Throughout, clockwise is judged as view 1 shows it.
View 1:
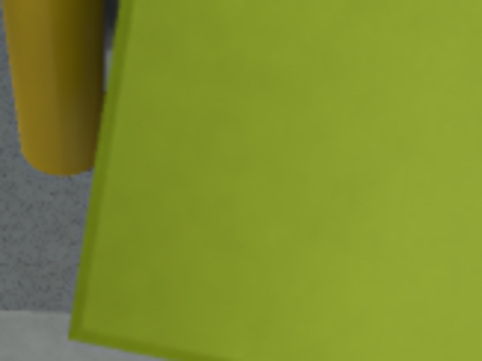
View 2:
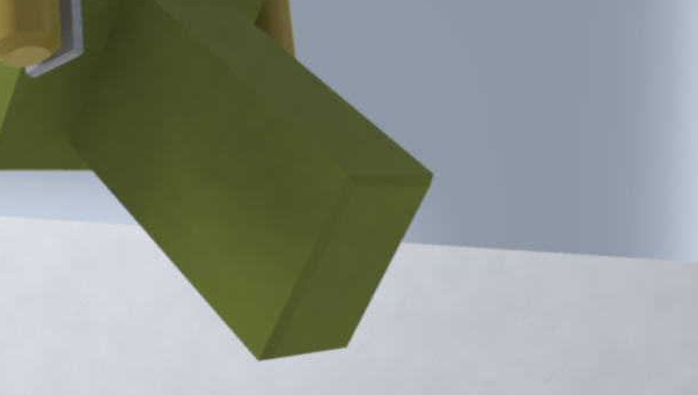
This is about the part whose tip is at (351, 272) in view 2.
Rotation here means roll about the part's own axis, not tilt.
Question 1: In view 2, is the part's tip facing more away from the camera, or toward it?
toward
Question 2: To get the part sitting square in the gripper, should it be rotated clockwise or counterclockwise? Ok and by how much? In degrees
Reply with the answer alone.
counterclockwise, 11 degrees
